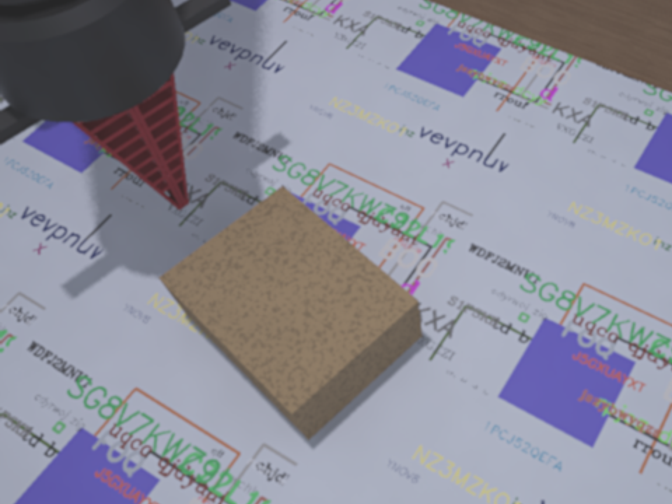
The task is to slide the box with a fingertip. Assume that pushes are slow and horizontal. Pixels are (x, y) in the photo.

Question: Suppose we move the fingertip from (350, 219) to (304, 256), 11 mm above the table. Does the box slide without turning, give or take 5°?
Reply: No.
